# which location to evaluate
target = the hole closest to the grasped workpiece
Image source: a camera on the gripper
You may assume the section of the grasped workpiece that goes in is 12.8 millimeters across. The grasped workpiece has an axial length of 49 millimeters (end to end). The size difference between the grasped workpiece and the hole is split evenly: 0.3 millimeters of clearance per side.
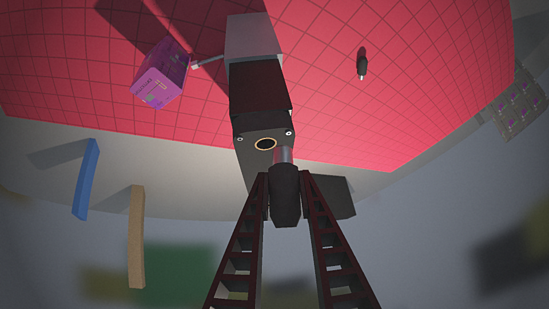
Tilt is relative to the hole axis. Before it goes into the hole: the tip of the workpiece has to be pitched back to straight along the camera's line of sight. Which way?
Away from the lens

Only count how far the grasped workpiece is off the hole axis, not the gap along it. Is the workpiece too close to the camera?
Yes.

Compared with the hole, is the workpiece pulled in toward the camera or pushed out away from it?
Pulled in

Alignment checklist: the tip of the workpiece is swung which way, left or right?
right

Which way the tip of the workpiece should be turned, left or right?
It should be turned to the left.

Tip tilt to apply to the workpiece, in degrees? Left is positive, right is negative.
+7°

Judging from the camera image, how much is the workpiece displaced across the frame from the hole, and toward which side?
10.3 mm toward the right

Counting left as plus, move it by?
10.3 mm

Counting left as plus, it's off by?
-10.3 mm
